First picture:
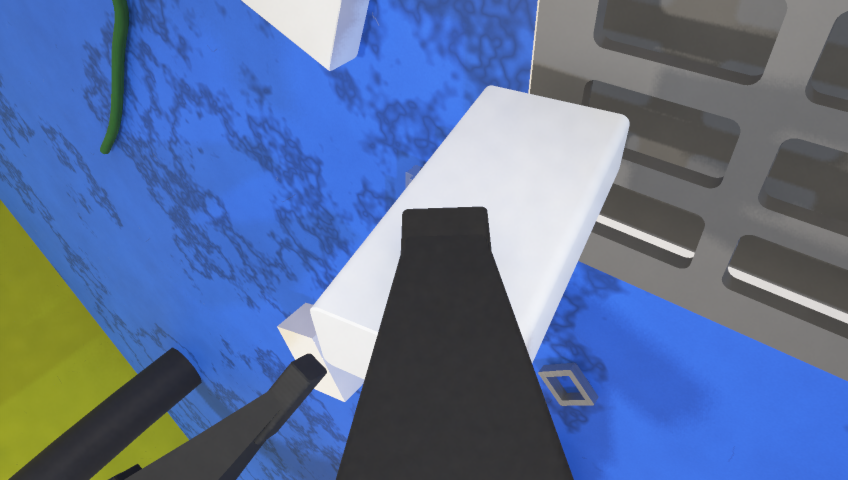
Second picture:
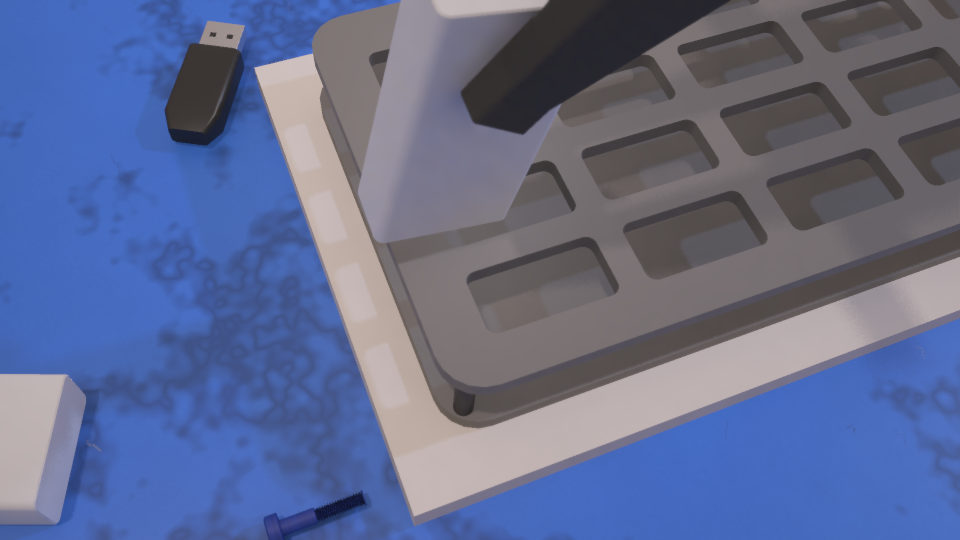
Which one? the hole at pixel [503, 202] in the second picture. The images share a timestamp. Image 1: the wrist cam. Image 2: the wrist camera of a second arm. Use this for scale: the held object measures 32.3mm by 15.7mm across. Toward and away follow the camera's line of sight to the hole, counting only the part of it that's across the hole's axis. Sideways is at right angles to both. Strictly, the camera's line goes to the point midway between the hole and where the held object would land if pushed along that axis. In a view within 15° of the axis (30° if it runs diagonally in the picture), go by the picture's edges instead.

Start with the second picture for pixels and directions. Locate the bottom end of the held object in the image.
[432, 203]
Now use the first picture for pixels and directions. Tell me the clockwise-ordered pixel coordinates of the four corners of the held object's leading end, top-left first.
[484, 82], [632, 115], [617, 175], [483, 140]
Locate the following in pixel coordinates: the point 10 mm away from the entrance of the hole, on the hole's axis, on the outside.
[632, 154]
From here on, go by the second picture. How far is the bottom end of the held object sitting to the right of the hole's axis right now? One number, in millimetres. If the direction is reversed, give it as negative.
-16.6
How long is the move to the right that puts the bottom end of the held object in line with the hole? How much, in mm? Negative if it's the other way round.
16.6
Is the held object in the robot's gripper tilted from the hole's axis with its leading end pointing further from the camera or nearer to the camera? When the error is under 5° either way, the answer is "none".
none
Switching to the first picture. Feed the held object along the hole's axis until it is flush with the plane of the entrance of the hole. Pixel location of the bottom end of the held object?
[571, 111]
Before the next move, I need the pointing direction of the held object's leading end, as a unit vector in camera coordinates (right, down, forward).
[0.46, -0.65, 0.61]
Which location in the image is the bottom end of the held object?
[551, 129]
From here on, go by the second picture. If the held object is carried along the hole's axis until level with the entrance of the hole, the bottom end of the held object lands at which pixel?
[432, 226]
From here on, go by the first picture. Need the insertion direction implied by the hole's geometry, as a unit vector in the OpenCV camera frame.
[0.61, -0.54, 0.58]
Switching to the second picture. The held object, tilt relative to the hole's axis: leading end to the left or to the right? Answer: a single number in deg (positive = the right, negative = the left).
-11
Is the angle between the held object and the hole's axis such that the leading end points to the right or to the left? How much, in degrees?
left, 11°
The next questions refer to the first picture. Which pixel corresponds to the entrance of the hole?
[650, 133]
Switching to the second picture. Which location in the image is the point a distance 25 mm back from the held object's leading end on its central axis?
[456, 136]
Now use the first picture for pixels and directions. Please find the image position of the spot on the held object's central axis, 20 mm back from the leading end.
[518, 182]
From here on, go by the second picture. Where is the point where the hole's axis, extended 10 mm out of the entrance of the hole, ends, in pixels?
[506, 178]
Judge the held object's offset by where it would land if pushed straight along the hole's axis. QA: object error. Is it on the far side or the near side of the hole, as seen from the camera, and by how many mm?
Near side, 8.7 mm
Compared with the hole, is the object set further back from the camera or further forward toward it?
Further forward
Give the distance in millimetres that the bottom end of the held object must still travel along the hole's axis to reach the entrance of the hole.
9.6 mm
